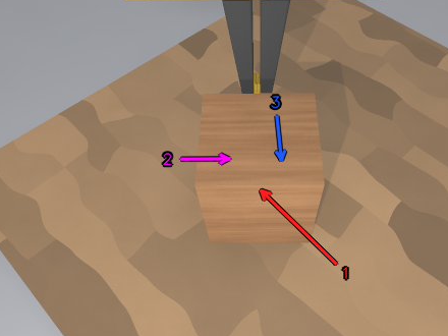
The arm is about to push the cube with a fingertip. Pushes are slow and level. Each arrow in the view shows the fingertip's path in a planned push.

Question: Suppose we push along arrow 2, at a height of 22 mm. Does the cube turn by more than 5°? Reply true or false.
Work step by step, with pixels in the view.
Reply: The push goes from (181, 159) to (228, 158).
In the view, it goes mostly right.
The center of mass is at (259, 173). Projected to the push's height, it's at (259, 180).
The push's line passes above the center of mass.
Pushing right, above the center of mass, turns it clockwise.
Answer: true
